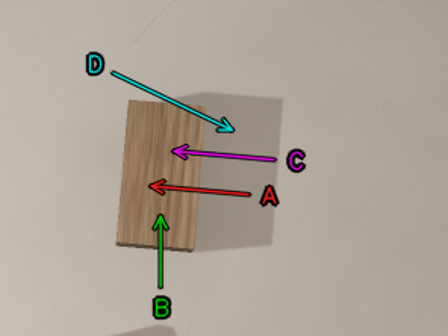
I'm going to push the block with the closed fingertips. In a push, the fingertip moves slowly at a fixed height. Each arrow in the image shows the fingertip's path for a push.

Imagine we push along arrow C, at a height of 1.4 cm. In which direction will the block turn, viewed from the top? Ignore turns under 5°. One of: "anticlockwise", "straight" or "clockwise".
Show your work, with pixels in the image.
The push goes from [274, 159] to [174, 151].
In the image, it goes mostly left.
The center of mass is at [160, 176].
The push's line passes above the center of mass.
Pushing left, above the center of mass, turns it counterclockwise.
Answer: anticlockwise
